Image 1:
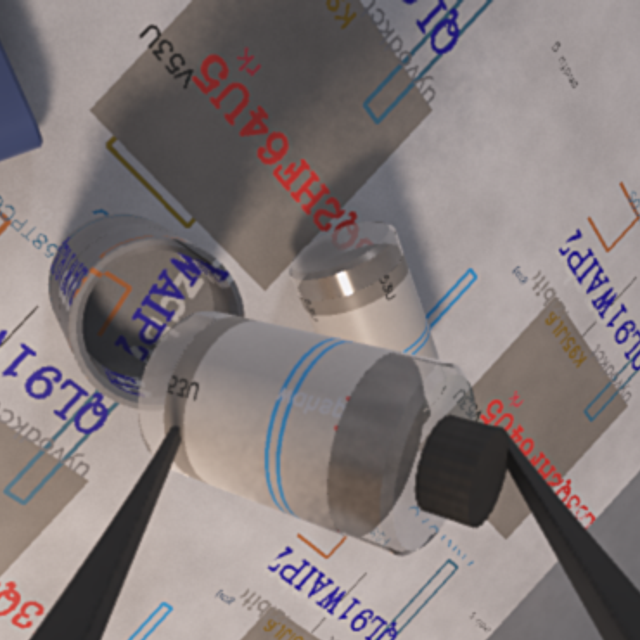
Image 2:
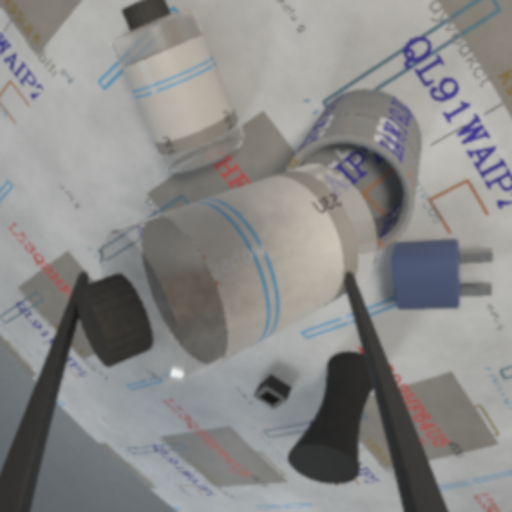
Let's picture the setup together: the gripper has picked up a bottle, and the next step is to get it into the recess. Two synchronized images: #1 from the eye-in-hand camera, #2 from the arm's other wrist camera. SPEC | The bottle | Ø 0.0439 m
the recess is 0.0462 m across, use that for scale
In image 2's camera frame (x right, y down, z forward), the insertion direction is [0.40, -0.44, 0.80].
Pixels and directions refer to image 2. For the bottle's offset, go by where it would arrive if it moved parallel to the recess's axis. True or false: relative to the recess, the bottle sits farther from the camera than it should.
False
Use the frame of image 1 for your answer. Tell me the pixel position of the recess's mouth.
[161, 328]
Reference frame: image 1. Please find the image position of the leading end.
[194, 390]
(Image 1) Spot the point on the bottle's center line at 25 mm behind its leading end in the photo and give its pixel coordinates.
[267, 412]
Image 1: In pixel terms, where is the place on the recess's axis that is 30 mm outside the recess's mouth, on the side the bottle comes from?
[186, 355]
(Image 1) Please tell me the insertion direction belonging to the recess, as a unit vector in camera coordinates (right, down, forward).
[-0.40, -0.35, 0.85]
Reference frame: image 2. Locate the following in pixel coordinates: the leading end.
[329, 226]
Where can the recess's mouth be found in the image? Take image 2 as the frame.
[346, 198]
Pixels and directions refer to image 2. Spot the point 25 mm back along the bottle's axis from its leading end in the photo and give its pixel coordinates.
[272, 252]
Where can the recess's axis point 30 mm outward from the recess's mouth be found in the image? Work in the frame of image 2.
[330, 239]
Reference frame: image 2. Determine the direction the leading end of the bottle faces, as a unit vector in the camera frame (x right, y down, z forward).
[0.82, -0.26, 0.51]
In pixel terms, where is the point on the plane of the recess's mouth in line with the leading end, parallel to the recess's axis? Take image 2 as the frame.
[348, 179]
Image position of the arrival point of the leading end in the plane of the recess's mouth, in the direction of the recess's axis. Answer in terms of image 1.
[164, 354]
